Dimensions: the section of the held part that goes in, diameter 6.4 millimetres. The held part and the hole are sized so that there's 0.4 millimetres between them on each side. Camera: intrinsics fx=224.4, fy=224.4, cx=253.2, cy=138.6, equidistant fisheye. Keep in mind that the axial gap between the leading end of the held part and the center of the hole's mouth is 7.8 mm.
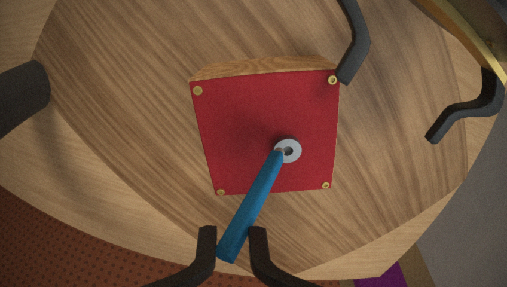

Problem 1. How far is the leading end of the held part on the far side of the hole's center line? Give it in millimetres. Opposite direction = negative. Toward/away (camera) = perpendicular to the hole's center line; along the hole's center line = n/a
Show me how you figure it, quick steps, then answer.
Tip at (279, 151), hole at (287, 151)
Gap along the axis ≈ 7.8 mm
Pushed straight in, it lands at (278, 144)
Its miss has a component of 7.7 px closer to the camera
Scale that way ≈ 1.31 px/mm
Offset = 7.7 / 1.31 = 5.9 mm
Answer: -5.9
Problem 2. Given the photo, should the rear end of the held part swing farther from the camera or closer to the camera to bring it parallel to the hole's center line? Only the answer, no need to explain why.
Closer
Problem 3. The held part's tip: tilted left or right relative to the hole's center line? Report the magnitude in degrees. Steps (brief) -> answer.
Tip at (279, 151)
50 mm back along its center line: (246, 215)
If it were straight, that would be at (286, 212)
The difference has a component of 40.8 px left
At about 2.23 px/mm, that's 40.8 / 2.23 = 18.3 mm
Its rear end leans asin(18.3 / 50) = 21° that way, so its tip points right
Answer: Right, 21 degrees
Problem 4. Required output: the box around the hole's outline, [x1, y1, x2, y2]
[282, 146, 293, 155]
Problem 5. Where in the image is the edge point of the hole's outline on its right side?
(293, 150)
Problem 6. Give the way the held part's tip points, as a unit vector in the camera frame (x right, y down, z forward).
[0.38, -0.55, 0.74]
